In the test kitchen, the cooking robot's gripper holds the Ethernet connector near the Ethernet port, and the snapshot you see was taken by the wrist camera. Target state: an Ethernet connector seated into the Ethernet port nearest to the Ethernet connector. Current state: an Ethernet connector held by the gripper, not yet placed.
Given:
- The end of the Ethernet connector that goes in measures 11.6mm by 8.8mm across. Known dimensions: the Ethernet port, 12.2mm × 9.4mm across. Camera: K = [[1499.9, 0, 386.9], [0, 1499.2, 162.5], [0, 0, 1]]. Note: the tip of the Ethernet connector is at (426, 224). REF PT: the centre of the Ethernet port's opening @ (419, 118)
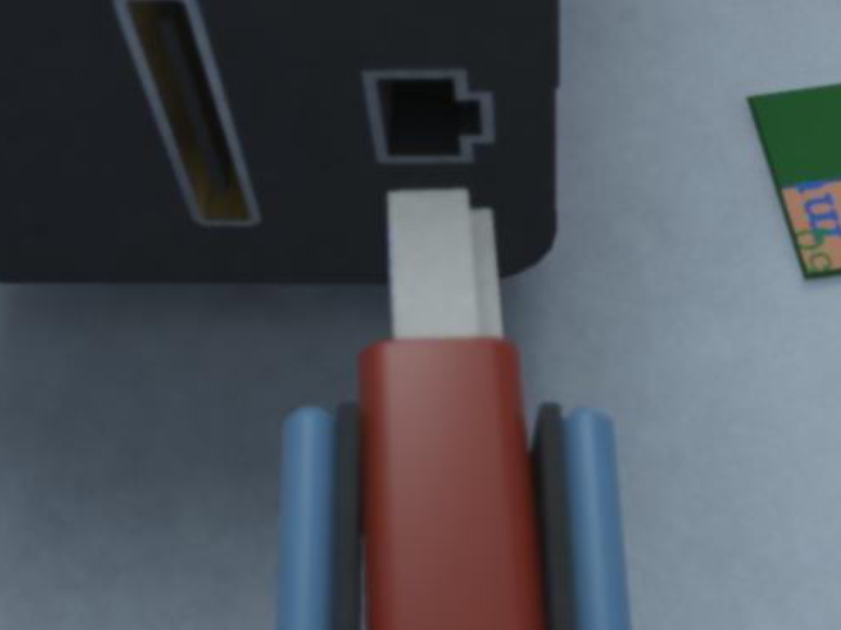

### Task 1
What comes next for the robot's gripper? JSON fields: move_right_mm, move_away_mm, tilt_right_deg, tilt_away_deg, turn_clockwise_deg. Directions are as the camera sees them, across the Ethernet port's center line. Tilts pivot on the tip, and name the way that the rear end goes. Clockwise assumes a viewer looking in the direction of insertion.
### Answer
{"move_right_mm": -1.1, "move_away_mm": 3.3, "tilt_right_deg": -6, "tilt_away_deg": -2, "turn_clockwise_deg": -5}
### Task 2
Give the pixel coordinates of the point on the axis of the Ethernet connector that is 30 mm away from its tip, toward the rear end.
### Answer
(446, 564)
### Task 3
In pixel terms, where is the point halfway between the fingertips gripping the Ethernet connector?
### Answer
(445, 448)
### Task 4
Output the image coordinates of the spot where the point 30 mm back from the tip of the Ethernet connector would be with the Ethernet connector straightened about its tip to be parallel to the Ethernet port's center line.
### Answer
(408, 559)
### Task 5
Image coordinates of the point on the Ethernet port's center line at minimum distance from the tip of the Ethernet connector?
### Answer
(412, 244)
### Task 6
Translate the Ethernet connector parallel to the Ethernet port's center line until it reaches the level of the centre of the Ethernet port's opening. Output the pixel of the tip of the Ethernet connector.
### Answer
(432, 97)
